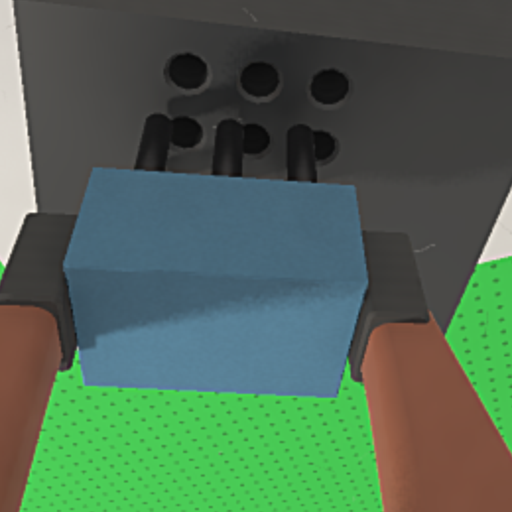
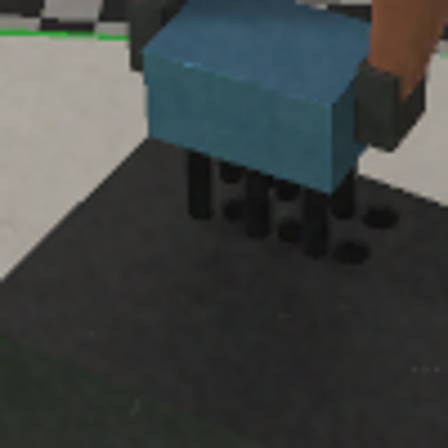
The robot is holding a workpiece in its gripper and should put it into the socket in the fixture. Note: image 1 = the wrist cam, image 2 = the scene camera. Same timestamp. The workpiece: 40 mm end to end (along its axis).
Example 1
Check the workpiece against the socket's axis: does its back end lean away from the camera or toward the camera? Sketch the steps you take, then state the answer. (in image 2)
If it were straight, the workpiece would be seen about 51° from end-on
It's seen about 49° from end-on
Its back end leans 51 - 49 = 2° toward the camera, so its leading end points away from the camera
Final answer: Toward

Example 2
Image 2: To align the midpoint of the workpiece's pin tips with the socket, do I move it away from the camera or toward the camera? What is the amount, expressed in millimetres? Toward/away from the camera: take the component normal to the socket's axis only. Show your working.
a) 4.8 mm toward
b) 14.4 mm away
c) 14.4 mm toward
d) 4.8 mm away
Image 2: leading end at [272, 212], socket at [310, 212]
Image 1: leading end at [228, 158], socket at [255, 112]
Let g be the gap along the axis, d the offset away from image 2's camera, and s the offset to the right in image 2
s ≈ -7.1 mm
In image 2 it looks -0.2 mm out along the axis: 0.77 g + 0.63 d + 0.01 s = -0.2
In image 1 it looks 8.0 mm out along the axis: 0.51 g - 0.8 d - 0.32 s = 8.0
Solving: g = 3.7 mm, d = -4.8 mm
Final answer: d

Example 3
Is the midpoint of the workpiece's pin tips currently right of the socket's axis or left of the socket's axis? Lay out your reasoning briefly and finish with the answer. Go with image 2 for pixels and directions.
Leading end at [272, 212], socket at [310, 212]
Gap along the axis ≈ 3.7 mm
Pushed straight in, it lands at [272, 227]
Its miss has a component of 37.3 px left
Scale that way ≈ 5.27 px/mm
Offset = 37.3 / 5.27 = 7.1 mm
Final answer: Left

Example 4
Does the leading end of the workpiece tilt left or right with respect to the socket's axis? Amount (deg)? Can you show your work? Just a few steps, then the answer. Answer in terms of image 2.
Leading end at [272, 212]
30 mm back along its center line: [269, 85]
If it were straight, that would be at [275, 82]
The difference has a component of 5.2 px left
At about 5.59 px/mm, that's 5.2 / 5.59 = 0.9 mm
Its back end leans asin(0.9 / 30) = 2° that way, so its leading end points right
Final answer: 2° right

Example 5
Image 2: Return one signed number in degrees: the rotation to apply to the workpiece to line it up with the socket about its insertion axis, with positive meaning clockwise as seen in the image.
2

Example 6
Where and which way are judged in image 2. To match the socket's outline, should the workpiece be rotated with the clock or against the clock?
with
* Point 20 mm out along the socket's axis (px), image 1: [255, 181]
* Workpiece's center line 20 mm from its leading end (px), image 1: [222, 236]
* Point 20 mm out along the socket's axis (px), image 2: [312, 128]
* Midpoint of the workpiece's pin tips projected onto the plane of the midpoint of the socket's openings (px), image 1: [228, 146]

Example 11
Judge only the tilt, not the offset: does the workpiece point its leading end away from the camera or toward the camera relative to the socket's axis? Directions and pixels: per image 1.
Toward

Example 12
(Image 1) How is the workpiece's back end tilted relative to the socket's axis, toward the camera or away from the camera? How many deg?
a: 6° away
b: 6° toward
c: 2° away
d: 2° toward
c
